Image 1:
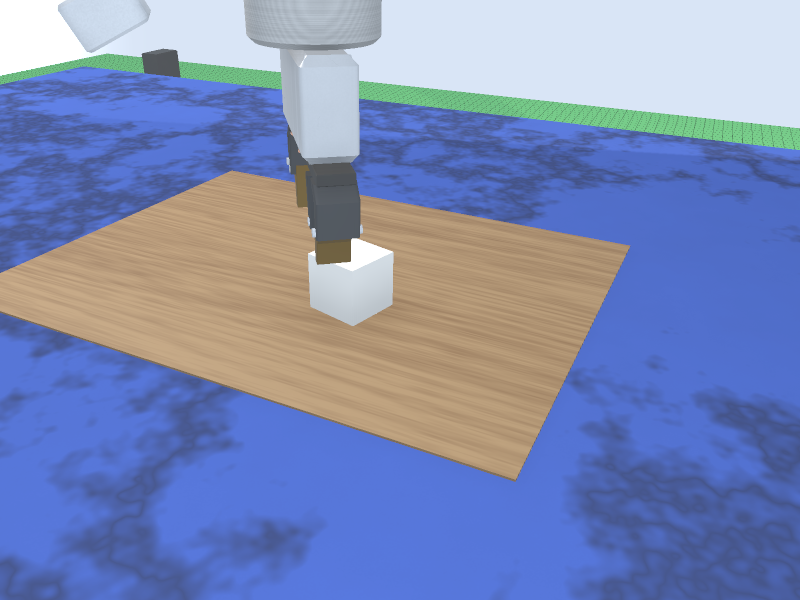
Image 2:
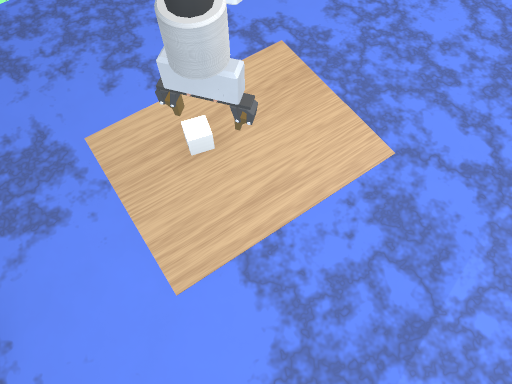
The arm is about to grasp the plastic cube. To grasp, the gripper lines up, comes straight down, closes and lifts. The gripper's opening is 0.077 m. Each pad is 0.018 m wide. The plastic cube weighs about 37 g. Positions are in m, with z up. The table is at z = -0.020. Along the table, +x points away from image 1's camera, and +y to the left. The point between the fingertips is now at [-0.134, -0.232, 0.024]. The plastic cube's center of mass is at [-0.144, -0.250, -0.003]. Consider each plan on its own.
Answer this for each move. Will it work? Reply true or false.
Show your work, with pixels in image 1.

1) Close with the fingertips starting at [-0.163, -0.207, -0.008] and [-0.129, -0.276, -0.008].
Open fingertips: [273, 302] and [396, 277]
Their height above the table: 0.012 m
Way in: clear.
The fingers overlap it by 0.023 m from their tips.
Width at the pads: 0.041 m
Once gripped, the pads press on it about 5° from head-on.
Weight: about 37 g
Center of mass: [351, 279], 0.002 m horizontally from the middle of where it's gripped
The pads can hold that.
Answer: true

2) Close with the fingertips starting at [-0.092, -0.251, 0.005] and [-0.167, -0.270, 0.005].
Open fingertips: [358, 232] and [385, 286]
Their height above the table: 0.025 m
Way in: clear.
The fingers overlap it by 0.010 m from their tips.
They meet a corner or a slope.
That's too steep for friction to hold.
Answer: false

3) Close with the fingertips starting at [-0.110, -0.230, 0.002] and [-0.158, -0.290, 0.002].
Open fingertips: [322, 247] and [421, 283]
Their height above the table: 0.022 m
Way in: clear.
The fingers overlap it by 0.012 m from their tips.
Width at the pads: 0.034 m
Once gripped, the pads press on it head-on.
Weight: about 37 g
Center of mass: [351, 279], 0.014 m horizontally from the middle of where it's gripped
The pads can hold that.
Answer: true

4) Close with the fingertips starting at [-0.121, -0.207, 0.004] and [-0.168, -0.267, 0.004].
Open fingertips: [282, 251] and [380, 289]
Their height above the table: 0.024 m
Way in: clear.
The fingers overlap it by 0.010 m from their tips.
Width at the pads: 0.034 m
Once gripped, the pads press on it head-on.
Weight: about 37 g
Center of mass: [351, 279], 0.010 m horizontally from the middle of where it's gripped
The pads can hold that.
Answer: true

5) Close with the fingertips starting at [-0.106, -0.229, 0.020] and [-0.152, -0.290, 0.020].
Open fingertips: [320, 218] and [423, 251]
Their height above the table: 0.040 m
Way in: clear.
Between the pads: nothing. They close 0.005 m short of it.
Answer: false

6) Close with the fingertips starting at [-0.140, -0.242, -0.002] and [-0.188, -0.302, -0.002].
Open fingertips: [338, 276] and [446, 318]
Their height above the table: 0.018 m
Way in: a finger hits the plastic cube at [326, 254].
Answer: false

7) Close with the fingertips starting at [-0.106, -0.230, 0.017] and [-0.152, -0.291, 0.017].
Open fingertips: [322, 222] and [424, 256]
Their height above the table: 0.037 m
Way in: clear.
Between the pads: nothing. They close 0.002 m short of it.
Answer: false
